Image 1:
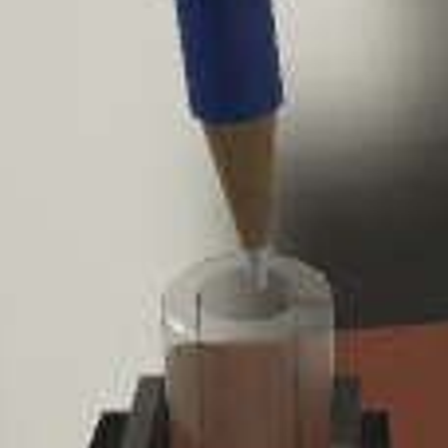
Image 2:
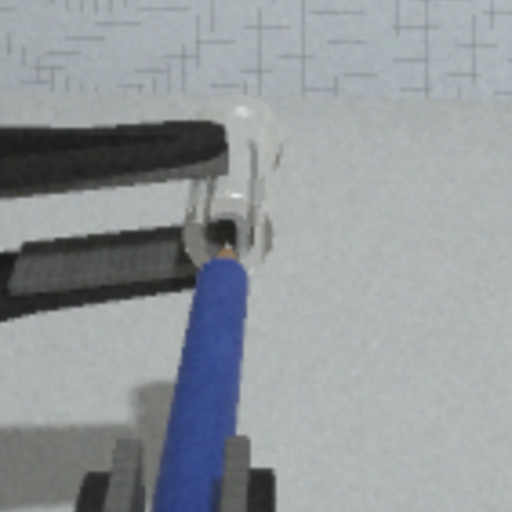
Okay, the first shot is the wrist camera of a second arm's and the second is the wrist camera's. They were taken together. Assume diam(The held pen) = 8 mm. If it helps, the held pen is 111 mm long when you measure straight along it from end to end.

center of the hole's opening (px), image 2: (227, 237)
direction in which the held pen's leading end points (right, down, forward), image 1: [0.10, 0.95, 0.28]
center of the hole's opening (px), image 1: (246, 293)
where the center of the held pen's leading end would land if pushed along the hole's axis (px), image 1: (261, 294)
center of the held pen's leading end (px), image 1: (261, 288)
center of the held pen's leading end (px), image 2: (227, 245)
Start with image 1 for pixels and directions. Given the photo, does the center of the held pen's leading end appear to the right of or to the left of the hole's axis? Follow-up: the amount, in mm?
1 mm right
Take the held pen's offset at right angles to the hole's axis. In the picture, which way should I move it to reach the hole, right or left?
left
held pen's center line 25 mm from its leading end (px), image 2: (219, 300)
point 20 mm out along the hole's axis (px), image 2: (223, 290)
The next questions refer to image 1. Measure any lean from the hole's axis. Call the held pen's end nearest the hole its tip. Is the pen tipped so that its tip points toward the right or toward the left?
Its tip points toward the right.
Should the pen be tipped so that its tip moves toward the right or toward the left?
Its tip should move toward the left.
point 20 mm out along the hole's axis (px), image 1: (240, 81)
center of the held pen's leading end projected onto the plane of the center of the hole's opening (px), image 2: (227, 244)
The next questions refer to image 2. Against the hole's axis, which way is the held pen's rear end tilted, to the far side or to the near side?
near side
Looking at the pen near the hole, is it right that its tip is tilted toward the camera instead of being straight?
No
